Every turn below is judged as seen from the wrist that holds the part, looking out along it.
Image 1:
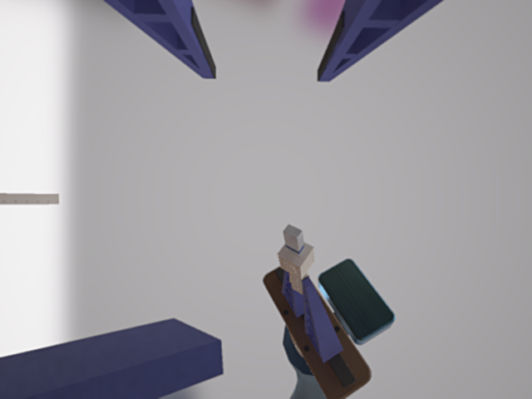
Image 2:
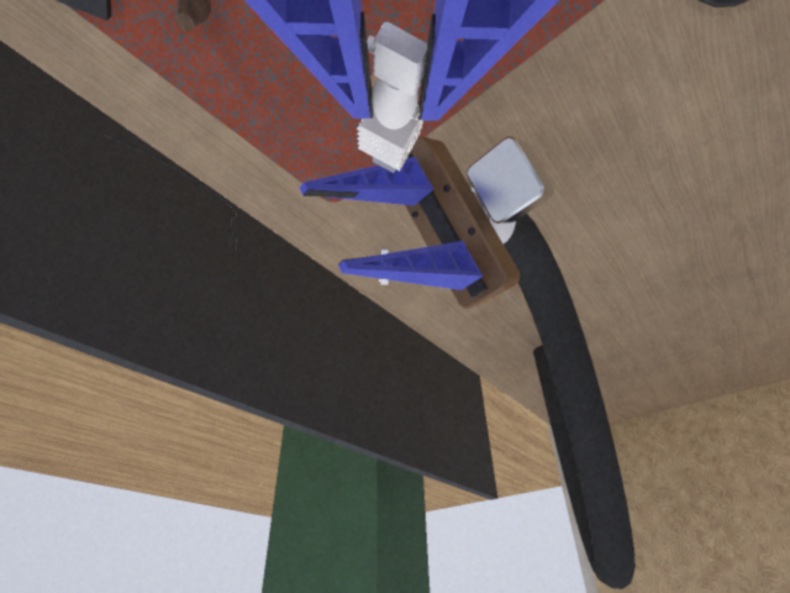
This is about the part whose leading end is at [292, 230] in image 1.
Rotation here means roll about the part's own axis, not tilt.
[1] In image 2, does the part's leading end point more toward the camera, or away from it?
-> away
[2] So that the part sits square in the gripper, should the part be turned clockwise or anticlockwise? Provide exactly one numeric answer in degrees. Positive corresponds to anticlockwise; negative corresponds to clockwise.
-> 26
